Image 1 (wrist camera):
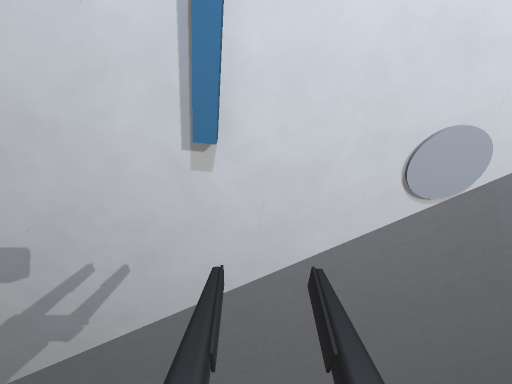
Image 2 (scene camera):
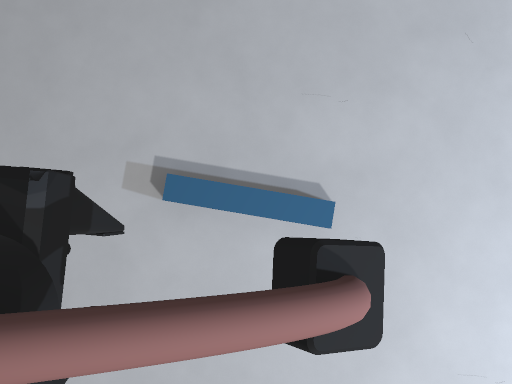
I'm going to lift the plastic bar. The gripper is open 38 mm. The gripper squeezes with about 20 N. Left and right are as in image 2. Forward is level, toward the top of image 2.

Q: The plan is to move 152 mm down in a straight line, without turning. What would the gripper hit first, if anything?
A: Nothing
